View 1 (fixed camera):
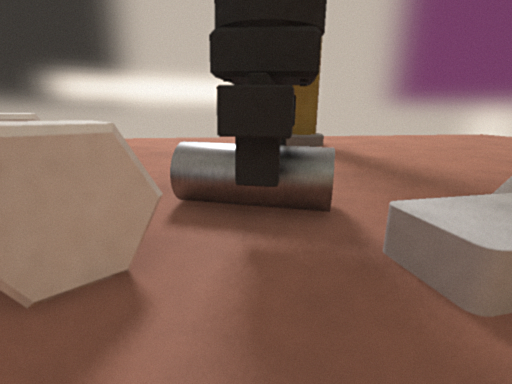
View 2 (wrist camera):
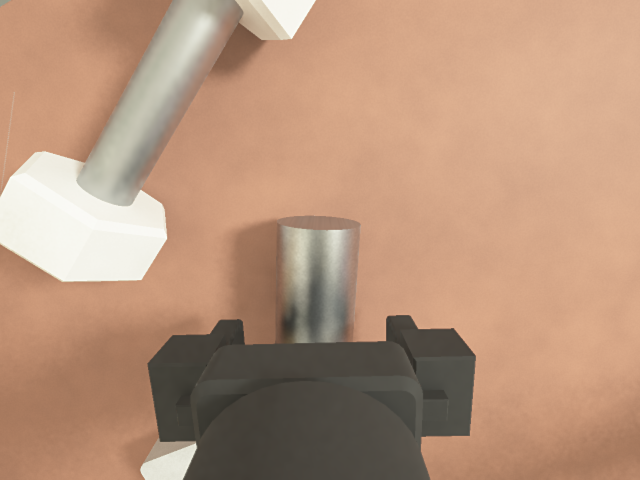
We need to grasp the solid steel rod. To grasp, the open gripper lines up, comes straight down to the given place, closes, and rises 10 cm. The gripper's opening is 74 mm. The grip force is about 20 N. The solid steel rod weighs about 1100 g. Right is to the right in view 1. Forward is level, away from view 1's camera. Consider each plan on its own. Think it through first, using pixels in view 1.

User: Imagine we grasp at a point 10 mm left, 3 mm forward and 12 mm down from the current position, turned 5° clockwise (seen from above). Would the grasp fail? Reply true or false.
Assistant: Open fingertips: (237, 199) and (261, 173)
Their height above the table: 14 mm
Way in: clear.
The fingers overlap it by 28 mm from their tips.
Width at the pads: 41 mm
Once gripped, the pads press on it head-on.
Weight: about 1100 g
Center of mass: (254, 175), 2 mm horizontally from the middle of where it's gripped
The pads can hold that.
Answer: false

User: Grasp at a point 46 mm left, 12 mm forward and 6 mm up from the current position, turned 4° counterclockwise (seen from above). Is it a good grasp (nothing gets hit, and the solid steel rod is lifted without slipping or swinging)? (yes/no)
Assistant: Open fingertips: (185, 165) and (211, 149)
Their height above the table: 32 mm
Way in: clear.
The fingers overlap it by 10 mm from their tips.
They meet a corner or a slope.
That's too steep for friction to hold.
Answer: no

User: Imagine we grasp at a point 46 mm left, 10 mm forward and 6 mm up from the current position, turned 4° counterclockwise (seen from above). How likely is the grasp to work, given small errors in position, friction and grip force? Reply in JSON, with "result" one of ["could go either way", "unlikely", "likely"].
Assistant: Open fingertips: (185, 165) and (212, 148)
Their height above the table: 32 mm
Way in: clear.
The fingers overlap it by 9 mm from their tips.
They meet a corner or a slope.
That's too steep for friction to hold.
Answer: {"result": "unlikely"}
